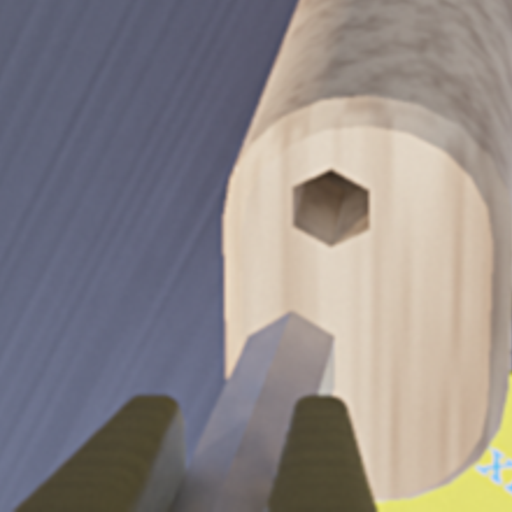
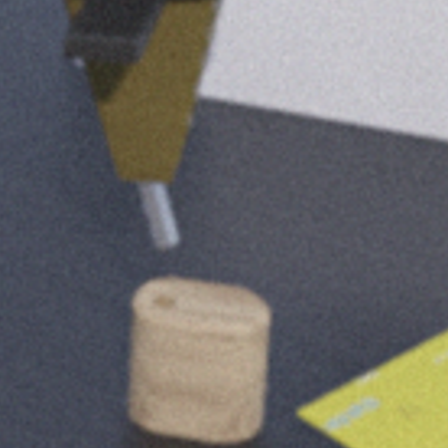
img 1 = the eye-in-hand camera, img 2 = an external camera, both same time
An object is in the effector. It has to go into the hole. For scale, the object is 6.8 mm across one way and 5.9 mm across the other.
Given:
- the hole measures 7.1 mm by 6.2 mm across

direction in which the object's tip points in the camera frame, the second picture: [0.27, 0.94, 0.23]
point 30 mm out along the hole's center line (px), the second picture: (168, 204)
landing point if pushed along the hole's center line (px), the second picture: (163, 301)
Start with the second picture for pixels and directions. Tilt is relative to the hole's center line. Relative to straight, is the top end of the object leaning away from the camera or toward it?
It leans 5 degrees away from the camera.
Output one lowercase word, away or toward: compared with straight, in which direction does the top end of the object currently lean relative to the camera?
away
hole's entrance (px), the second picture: (163, 301)
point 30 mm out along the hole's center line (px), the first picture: (255, 493)
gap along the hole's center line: 18.0 mm
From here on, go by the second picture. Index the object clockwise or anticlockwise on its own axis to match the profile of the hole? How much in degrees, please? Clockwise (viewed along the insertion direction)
1° clockwise
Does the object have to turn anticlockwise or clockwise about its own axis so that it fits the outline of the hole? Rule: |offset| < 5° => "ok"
ok
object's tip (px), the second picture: (166, 243)
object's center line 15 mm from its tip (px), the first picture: (257, 454)
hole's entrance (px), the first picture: (331, 208)
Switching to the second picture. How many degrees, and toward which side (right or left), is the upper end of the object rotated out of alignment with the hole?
17° to the left
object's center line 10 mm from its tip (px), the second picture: (157, 210)
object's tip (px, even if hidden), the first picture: (292, 359)
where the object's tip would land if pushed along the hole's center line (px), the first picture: (332, 208)
